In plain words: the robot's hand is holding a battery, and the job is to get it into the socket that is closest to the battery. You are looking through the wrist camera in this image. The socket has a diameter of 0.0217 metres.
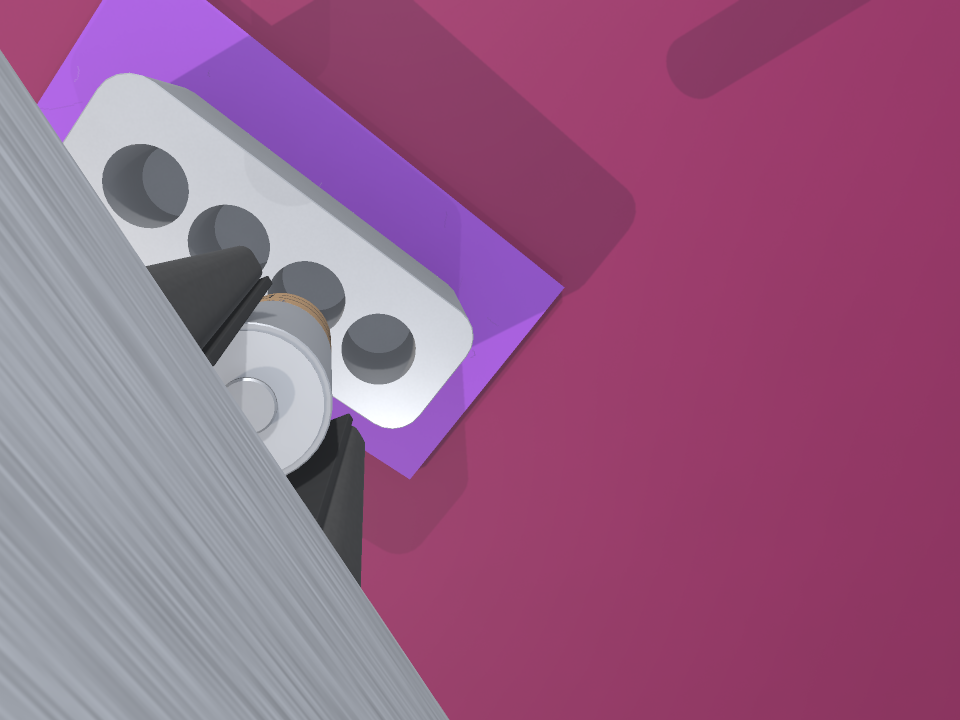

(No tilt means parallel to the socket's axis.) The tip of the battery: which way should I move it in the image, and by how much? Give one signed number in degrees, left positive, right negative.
-4°
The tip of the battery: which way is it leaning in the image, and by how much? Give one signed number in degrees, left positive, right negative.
4°
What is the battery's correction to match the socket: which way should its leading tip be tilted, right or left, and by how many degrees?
Right, 4 degrees
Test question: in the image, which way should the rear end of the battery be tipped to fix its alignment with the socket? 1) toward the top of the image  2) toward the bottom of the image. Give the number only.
2
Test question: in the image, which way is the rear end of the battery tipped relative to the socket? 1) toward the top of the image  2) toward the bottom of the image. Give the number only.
1
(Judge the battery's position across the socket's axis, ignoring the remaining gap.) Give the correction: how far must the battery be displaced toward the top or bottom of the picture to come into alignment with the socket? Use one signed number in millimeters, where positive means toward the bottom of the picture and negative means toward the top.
+0.6 mm
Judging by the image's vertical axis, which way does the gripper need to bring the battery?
Down
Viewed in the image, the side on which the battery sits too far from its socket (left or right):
Left
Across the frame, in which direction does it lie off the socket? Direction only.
left
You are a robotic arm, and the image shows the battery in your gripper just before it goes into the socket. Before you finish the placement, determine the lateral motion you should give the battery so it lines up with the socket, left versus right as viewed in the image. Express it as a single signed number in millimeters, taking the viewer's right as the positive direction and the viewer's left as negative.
+0.7 mm
